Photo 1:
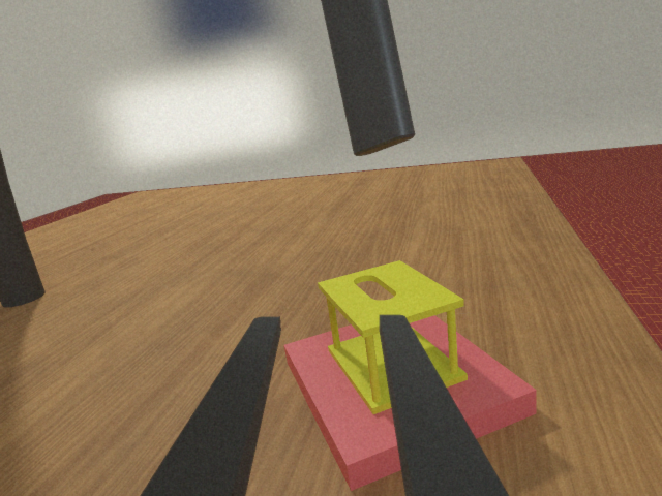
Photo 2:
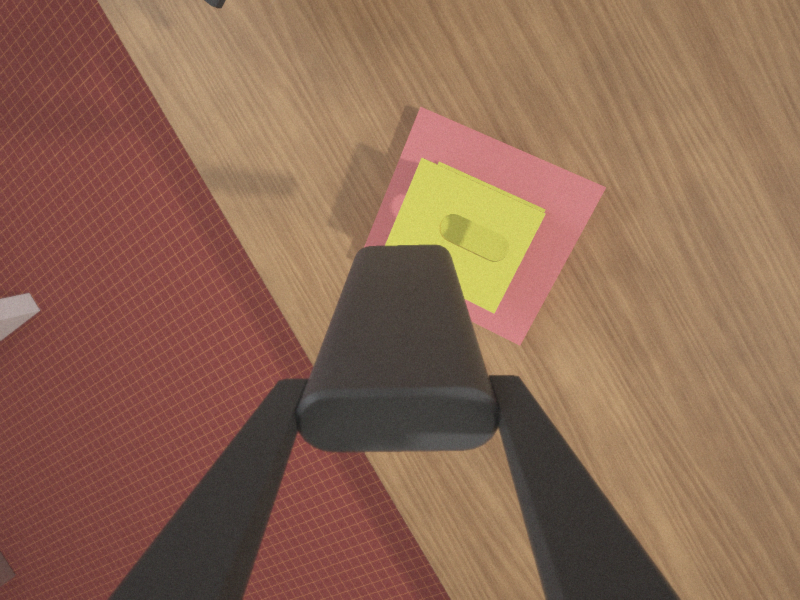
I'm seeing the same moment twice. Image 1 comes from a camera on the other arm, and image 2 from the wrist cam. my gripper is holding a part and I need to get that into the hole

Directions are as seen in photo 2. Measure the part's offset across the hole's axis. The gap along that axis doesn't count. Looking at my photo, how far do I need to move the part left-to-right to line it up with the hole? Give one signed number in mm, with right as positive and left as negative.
+17.8 mm

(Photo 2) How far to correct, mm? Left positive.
-17.8 mm

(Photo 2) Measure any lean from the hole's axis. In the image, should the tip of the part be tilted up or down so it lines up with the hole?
down

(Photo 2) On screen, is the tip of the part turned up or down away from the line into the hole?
up

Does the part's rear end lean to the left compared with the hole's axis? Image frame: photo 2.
no

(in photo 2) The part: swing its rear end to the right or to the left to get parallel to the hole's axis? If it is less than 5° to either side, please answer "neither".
left

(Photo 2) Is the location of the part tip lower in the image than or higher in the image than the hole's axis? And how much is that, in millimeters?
lower, 1.9 mm

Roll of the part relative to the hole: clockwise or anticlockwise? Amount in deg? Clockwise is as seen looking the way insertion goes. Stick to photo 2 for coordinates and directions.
anticlockwise, 24°

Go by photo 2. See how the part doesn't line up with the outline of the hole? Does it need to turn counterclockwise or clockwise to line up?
clockwise
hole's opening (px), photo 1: (373, 286)
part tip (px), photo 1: (383, 147)
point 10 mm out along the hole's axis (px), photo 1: (372, 272)
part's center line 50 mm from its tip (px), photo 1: (364, 57)
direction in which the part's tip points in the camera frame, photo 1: [0.21, 0.98, 0.05]
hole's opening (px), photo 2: (473, 237)
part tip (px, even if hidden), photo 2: (402, 261)
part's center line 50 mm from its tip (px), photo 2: (401, 303)
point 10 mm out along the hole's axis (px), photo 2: (471, 239)
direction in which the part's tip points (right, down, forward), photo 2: [0.02, -0.34, 0.94]
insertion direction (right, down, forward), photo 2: [0.27, -0.21, 0.94]
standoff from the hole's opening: 88.6 mm
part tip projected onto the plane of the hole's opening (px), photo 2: (443, 240)
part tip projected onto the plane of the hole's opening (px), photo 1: (397, 291)

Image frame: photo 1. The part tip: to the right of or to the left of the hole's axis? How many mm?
right, 14.4 mm

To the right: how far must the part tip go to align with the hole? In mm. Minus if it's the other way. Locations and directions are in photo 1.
-14.4
